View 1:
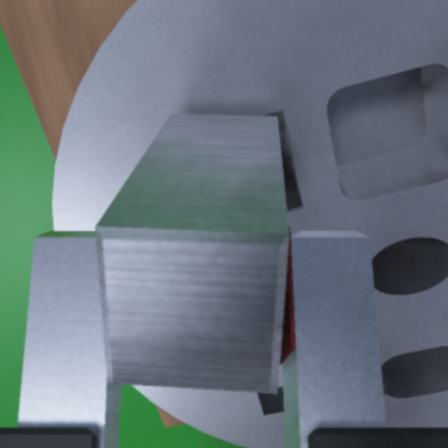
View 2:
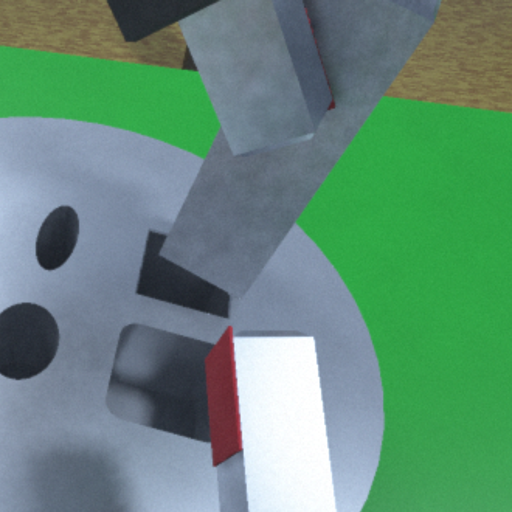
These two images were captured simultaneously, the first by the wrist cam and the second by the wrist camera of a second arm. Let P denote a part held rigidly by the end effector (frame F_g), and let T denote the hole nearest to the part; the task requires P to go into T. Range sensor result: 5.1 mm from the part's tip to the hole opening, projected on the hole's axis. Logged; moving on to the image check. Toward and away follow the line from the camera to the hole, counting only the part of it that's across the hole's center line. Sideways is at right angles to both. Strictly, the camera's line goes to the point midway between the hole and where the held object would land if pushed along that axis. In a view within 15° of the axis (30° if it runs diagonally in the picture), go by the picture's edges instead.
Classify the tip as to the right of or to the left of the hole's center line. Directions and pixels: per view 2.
Right
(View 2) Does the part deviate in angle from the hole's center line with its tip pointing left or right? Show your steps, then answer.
Tip at (212, 254)
50 mm back along its center line: (309, 87)
If it were straight, that would be at (294, 88)
The difference has a component of 14.0 px right
At about 4.77 px/mm, that's 14.0 / 4.77 = 2.9 mm
Its tail end leans asin(2.9 / 50) = 3° that way, so its tip points left
Answer: Left
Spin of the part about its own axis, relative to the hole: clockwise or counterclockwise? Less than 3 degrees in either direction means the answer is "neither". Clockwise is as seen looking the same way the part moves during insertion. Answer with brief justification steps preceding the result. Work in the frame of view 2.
Across its tip, its midline runs from (177, 235) to (248, 273)
Matched to the hole, that would run from (174, 241) to (250, 266)
So it's rolled about 16° clockwise
Answer: Clockwise
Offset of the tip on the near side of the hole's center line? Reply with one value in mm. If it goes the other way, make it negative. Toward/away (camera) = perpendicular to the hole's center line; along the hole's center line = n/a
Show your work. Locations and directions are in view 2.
View 2: tip at (212, 254), hole at (187, 271)
View 1: tip at (223, 165), hole at (243, 173)
Let g be the gap along the axis, d the offset away from view 2's camera, and s the offset to the right in view 2
s ≈ 4.2 mm
In view 2 it looks 7.1 mm out along the axis: 0.73 g + 0.69 d - 0.01 s = 7.1
In view 1 it looks -4.8 mm across the axis (right is positive): -1.0 d + 0.05 s = -4.8
Solving: g = 5.0 mm, d = 5.0 mm
Answer: -5.0
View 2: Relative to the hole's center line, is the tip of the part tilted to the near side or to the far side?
Near side
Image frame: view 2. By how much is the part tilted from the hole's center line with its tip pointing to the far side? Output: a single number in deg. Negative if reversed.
-3
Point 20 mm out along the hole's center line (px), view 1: (245, 204)
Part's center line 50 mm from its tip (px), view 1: (205, 246)
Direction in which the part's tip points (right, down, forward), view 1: [0.09, -0.44, 0.89]
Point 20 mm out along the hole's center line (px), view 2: (212, 218)
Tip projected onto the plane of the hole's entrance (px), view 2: (206, 266)
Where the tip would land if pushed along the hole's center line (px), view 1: (223, 158)
